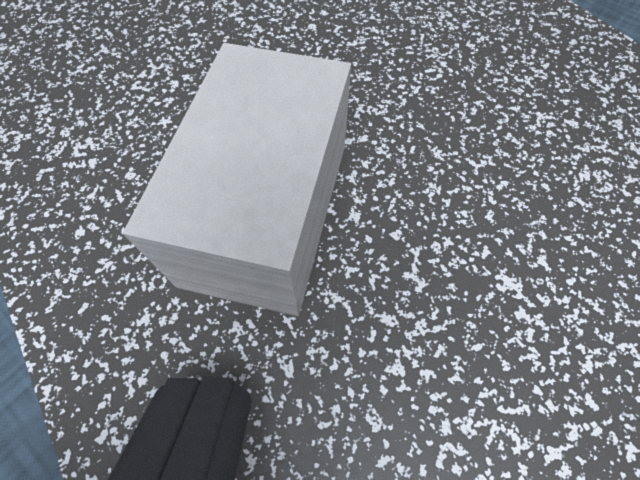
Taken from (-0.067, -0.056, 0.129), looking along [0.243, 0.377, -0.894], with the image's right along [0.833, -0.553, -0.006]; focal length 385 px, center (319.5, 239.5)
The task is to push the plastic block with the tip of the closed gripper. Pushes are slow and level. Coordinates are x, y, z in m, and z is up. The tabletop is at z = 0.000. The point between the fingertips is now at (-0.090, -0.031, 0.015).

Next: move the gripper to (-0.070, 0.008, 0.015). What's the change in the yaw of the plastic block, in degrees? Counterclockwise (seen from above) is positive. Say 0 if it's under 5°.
-6
